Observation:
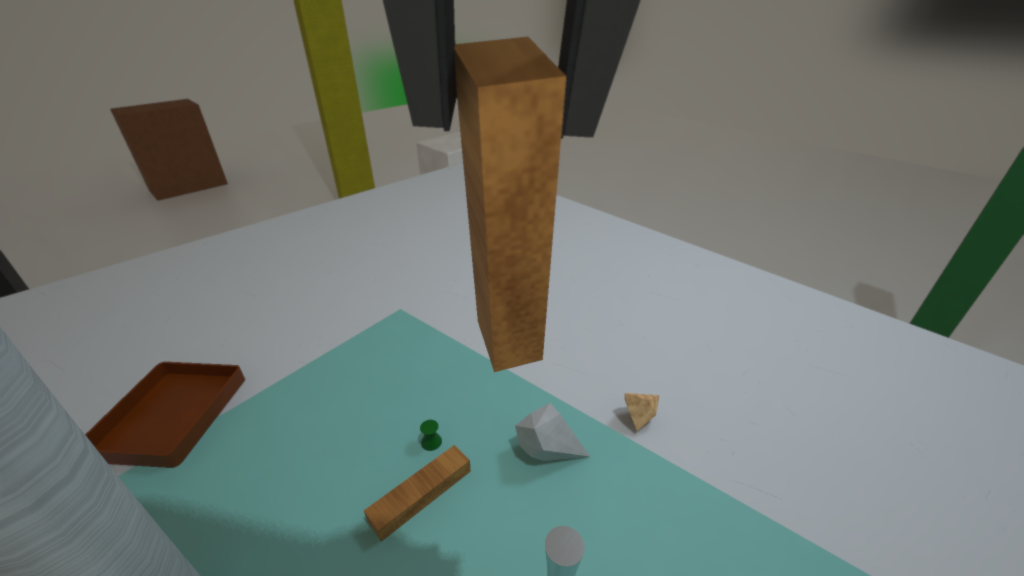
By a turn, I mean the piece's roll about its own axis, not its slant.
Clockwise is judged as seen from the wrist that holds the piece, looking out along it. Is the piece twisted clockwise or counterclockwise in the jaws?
Counterclockwise
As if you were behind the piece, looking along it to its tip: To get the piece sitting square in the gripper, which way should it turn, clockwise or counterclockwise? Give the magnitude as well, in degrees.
Clockwise, 17.4°
